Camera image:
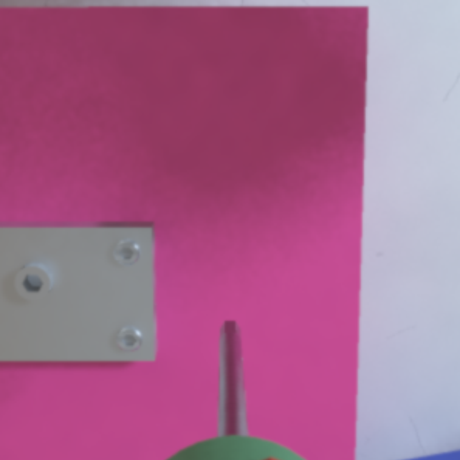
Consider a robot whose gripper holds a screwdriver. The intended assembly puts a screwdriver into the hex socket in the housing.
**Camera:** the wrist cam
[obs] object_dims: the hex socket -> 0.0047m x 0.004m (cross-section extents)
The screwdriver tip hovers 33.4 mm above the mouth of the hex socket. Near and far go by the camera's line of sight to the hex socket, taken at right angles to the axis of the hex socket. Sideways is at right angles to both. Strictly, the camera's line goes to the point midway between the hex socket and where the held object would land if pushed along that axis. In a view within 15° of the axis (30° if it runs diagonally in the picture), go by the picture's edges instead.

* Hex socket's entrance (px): [32, 283]
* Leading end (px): [230, 328]
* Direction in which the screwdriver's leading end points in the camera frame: [-0.01, -0.12, 0.99]
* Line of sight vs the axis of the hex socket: 20°
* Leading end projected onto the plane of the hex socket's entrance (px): [230, 280]
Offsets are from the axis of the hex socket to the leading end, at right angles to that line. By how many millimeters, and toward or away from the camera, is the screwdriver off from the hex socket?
18.2 mm toward the camera.
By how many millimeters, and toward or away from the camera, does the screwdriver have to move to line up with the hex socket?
18.2 mm away from the camera.
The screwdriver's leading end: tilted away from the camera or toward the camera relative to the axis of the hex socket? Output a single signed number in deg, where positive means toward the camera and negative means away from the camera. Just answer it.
-5
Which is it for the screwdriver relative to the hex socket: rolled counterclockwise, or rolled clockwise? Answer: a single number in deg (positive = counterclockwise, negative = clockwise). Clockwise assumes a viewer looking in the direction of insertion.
0
